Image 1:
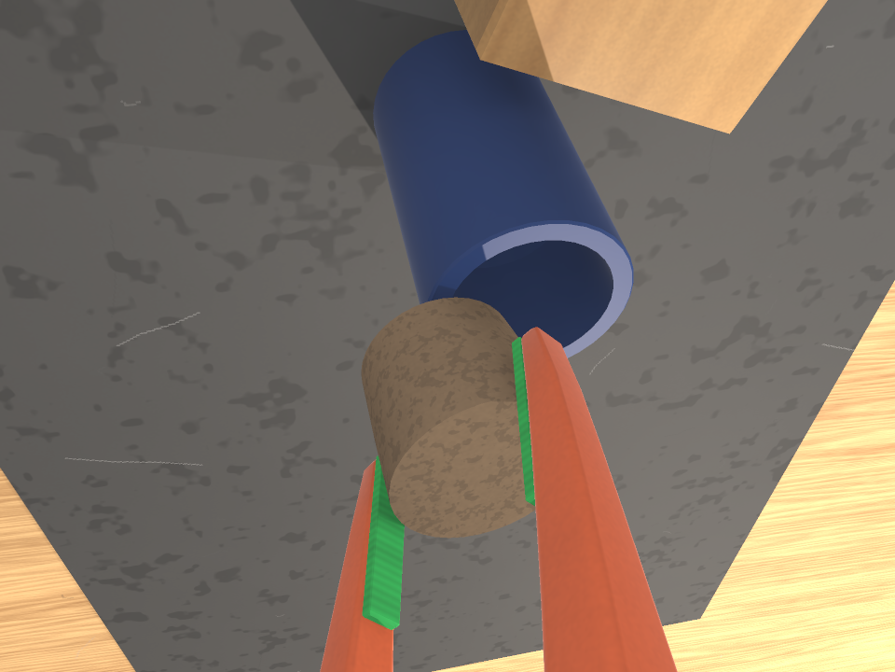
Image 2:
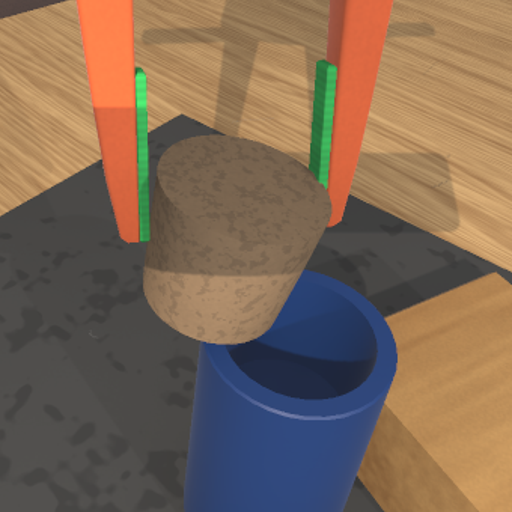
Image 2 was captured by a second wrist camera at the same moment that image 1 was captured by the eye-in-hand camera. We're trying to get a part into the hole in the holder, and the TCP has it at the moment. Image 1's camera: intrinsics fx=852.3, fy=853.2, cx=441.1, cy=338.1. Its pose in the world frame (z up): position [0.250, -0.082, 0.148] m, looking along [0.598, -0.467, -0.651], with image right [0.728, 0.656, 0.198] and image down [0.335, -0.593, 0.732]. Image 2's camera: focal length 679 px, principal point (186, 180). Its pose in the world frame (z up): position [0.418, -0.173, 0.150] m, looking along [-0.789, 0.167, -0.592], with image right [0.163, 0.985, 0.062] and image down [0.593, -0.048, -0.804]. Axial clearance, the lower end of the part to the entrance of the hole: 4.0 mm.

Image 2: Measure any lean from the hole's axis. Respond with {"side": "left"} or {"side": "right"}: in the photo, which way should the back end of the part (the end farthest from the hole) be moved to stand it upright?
{"side": "left"}
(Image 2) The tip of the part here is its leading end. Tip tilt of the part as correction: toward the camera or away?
As correction, the tip should be tilted 3° away from the camera.
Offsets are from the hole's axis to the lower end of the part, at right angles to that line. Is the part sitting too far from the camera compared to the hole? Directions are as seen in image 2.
Yes
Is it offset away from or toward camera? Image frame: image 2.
Away
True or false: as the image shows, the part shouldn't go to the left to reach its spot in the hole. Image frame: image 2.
True
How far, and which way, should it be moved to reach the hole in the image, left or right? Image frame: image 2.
16.8 mm right
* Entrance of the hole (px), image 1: (530, 305)
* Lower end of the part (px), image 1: (437, 360)
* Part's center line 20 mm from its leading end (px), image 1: (478, 451)
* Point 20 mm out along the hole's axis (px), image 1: (567, 401)
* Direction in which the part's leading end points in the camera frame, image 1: [-0.30, -0.64, 0.71]
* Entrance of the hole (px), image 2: (299, 333)
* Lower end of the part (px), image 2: (211, 289)
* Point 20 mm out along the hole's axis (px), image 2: (318, 250)
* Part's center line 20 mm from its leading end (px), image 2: (239, 204)
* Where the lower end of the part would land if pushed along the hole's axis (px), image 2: (209, 305)
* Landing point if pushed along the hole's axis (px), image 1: (432, 341)
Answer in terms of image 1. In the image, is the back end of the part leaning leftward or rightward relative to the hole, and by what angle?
Rightward, 7°
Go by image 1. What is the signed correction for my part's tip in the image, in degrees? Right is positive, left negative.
7°
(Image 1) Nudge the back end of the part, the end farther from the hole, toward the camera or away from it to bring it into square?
Away from it
